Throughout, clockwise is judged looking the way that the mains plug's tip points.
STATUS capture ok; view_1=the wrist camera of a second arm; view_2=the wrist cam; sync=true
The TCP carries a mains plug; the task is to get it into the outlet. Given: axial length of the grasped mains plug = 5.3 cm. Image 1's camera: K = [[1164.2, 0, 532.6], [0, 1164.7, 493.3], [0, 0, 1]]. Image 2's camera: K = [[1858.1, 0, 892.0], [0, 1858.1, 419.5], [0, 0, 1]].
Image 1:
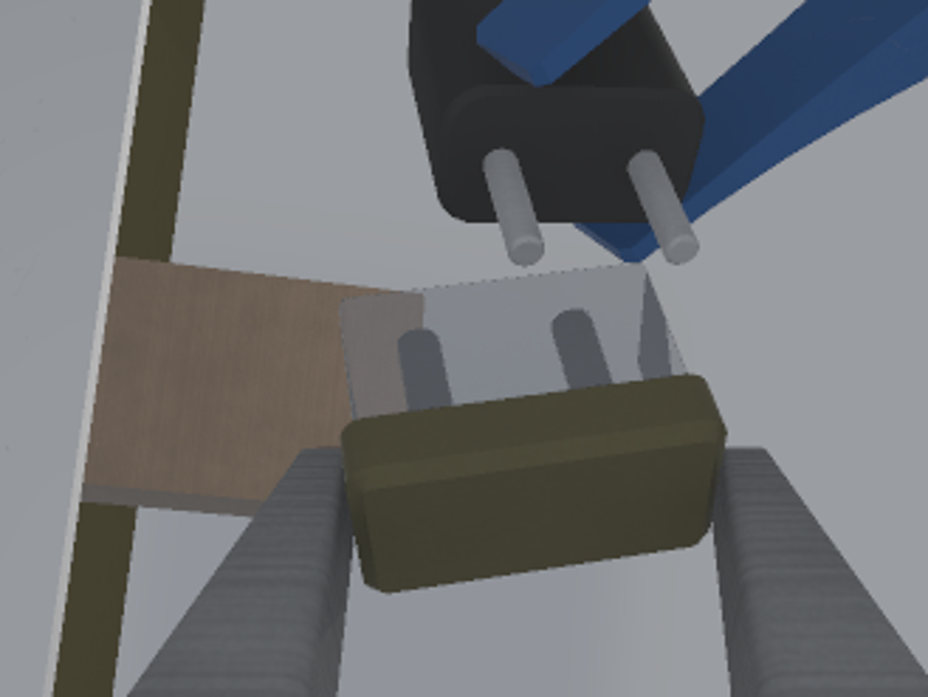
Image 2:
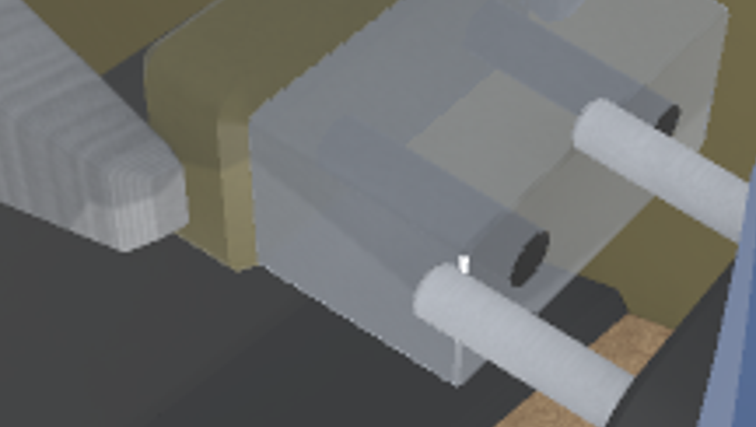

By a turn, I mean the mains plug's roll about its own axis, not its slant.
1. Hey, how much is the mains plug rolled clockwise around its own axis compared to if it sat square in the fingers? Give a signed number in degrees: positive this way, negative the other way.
-31.9

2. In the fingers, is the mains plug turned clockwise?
no

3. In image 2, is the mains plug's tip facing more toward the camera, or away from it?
away
